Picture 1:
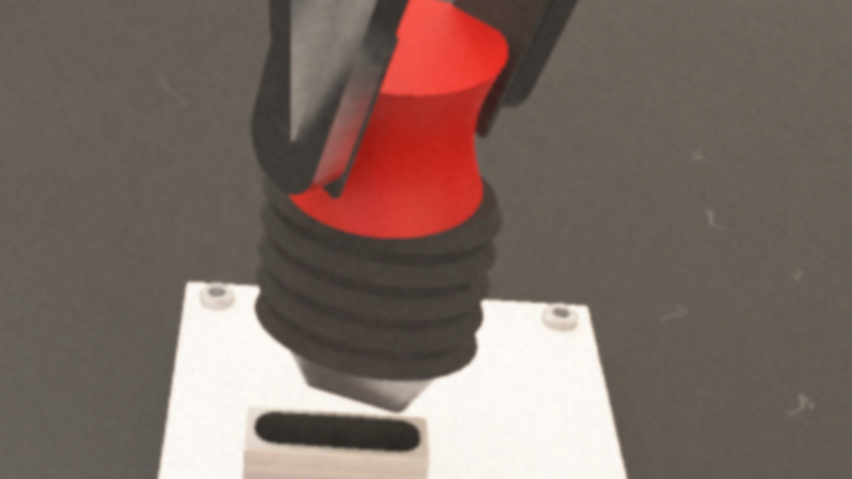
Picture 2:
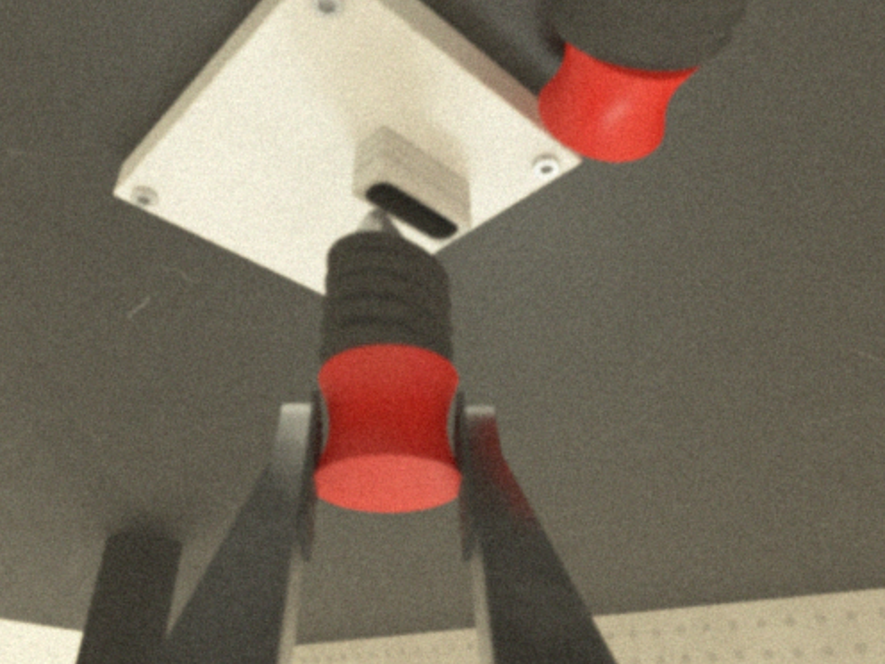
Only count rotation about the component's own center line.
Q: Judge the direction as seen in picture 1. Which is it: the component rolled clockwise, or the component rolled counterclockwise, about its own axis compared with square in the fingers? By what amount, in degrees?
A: 29° counterclockwise
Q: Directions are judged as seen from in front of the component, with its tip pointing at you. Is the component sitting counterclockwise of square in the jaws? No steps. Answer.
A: no
